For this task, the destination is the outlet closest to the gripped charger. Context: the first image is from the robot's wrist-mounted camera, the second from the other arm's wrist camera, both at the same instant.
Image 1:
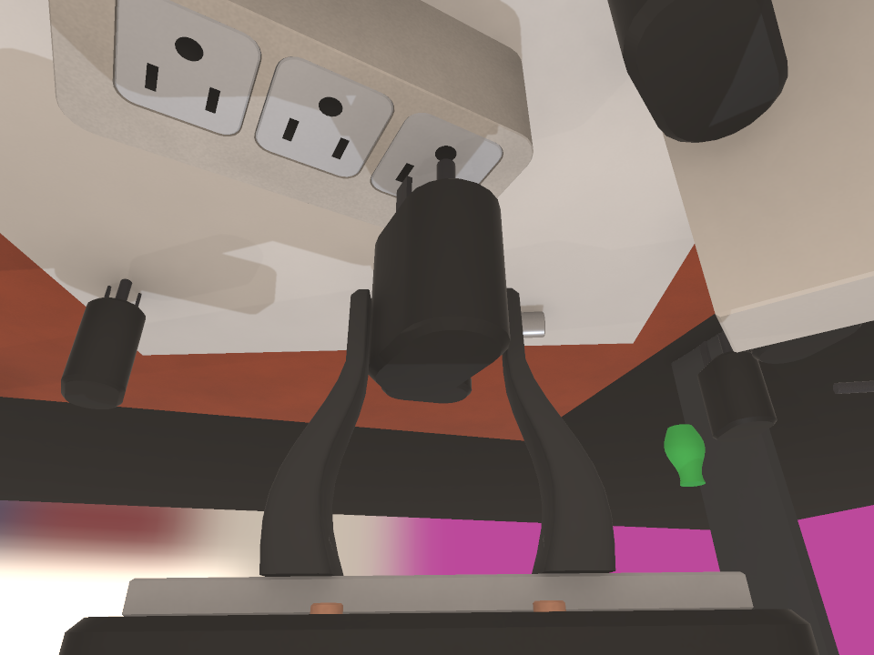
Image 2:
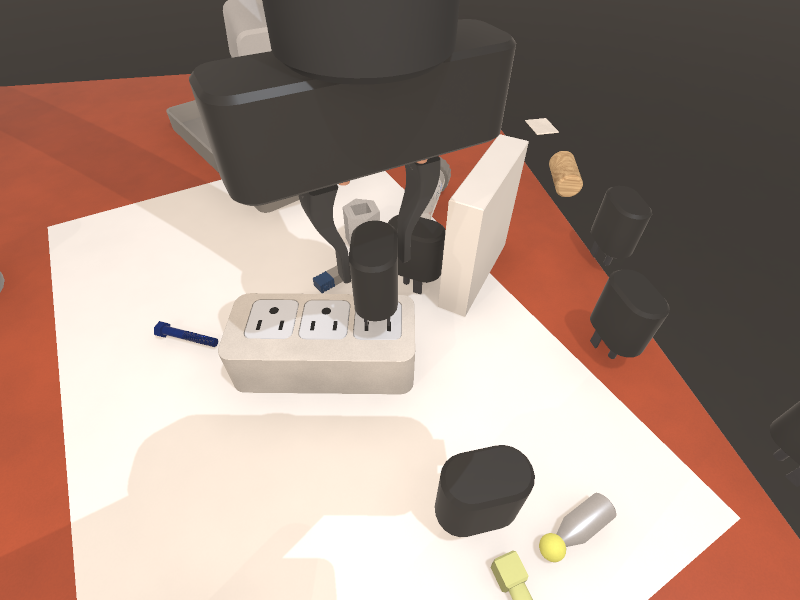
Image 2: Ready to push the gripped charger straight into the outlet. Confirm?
Yes. It's lined up and straight, so push it straight in.
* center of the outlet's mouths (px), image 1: (434, 168)
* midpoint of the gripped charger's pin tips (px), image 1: (434, 179)
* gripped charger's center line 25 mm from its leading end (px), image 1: (435, 257)
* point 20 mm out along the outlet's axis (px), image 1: (435, 228)
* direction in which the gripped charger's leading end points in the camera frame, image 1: [0.00, -0.88, 0.48]
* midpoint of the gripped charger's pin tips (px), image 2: (377, 315)
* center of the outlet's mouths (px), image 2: (378, 319)
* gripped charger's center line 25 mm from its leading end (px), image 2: (376, 284)
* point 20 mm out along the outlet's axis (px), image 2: (377, 295)
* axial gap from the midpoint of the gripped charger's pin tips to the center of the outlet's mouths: 4 mm
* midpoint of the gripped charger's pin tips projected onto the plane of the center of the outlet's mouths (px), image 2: (378, 319)
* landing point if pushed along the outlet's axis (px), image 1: (434, 168)
